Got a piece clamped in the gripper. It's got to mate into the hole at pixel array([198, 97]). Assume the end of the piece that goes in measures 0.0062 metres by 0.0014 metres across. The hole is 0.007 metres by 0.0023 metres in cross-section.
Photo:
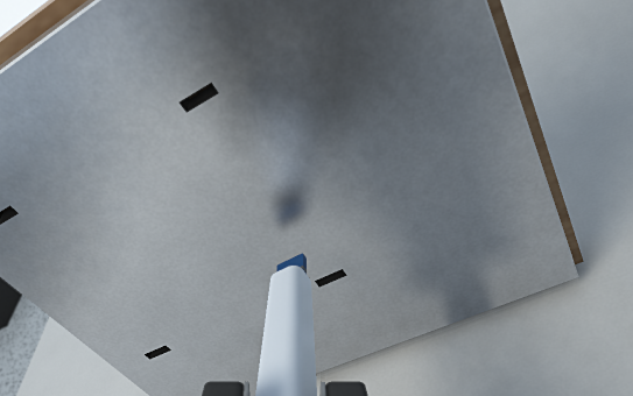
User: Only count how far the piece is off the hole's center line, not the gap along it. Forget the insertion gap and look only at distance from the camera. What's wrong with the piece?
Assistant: Too far from the camera.
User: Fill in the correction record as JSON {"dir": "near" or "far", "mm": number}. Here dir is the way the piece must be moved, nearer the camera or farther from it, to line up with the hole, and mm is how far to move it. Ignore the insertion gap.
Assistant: {"dir": "near", "mm": 29}
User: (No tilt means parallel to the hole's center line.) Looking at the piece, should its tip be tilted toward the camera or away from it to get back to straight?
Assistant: toward
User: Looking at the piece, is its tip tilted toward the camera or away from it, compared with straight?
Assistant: away
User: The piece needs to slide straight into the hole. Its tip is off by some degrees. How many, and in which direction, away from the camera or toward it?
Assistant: 4 degrees, away from the camera.
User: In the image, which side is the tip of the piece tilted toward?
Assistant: Right
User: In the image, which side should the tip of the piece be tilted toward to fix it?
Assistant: Left
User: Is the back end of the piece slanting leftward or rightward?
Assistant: It slants leftward.
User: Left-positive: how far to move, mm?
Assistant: 20 mm
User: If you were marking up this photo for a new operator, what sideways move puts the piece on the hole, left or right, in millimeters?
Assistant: Left, 20 mm
